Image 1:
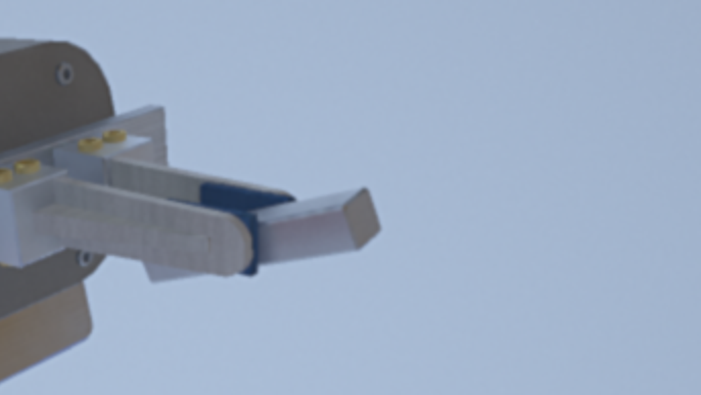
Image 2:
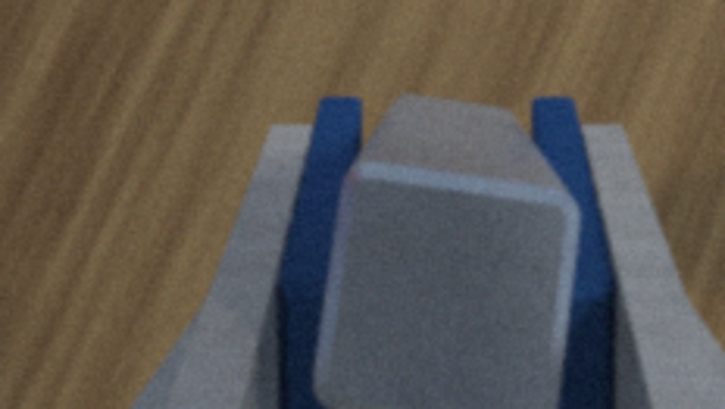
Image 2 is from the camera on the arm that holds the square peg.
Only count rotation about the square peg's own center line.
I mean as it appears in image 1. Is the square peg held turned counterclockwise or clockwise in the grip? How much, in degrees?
Counterclockwise, 8°
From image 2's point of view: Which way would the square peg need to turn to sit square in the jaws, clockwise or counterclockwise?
Counterclockwise
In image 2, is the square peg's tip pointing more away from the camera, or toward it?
Away
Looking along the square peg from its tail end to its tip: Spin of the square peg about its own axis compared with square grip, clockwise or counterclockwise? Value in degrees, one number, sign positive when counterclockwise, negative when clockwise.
-8
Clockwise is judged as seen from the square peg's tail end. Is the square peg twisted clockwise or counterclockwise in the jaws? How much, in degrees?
Clockwise, 8°
